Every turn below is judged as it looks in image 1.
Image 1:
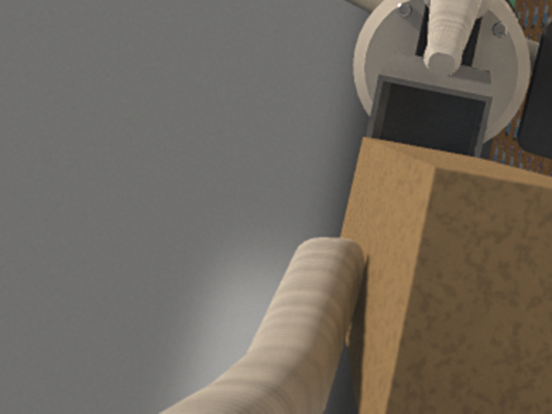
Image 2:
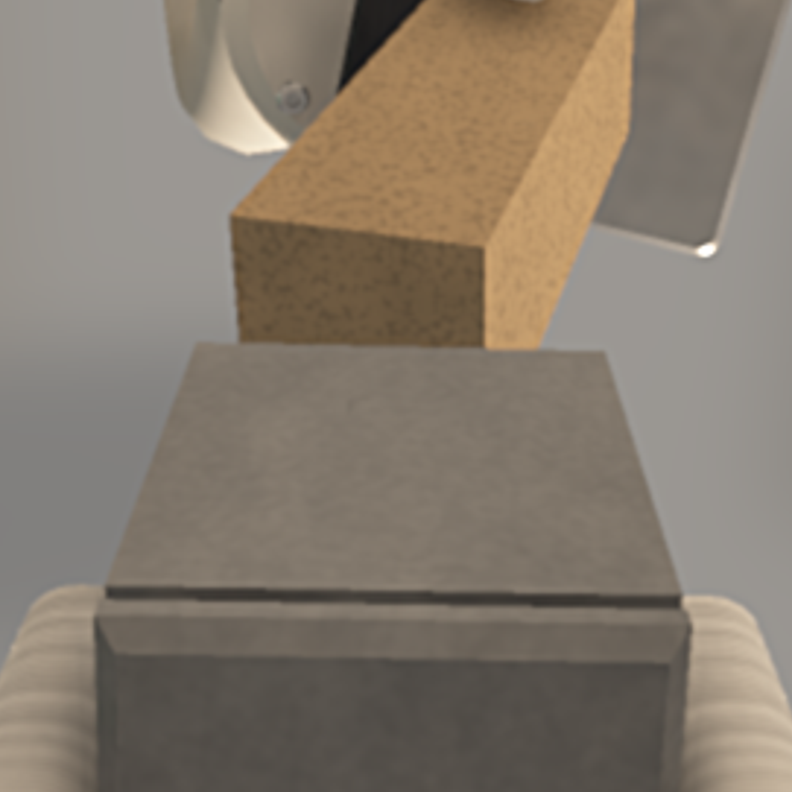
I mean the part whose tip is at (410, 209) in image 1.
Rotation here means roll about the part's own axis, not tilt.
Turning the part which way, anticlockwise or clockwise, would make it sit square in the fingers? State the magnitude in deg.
9.3 deg anticlockwise
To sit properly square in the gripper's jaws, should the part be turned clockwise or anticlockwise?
anticlockwise
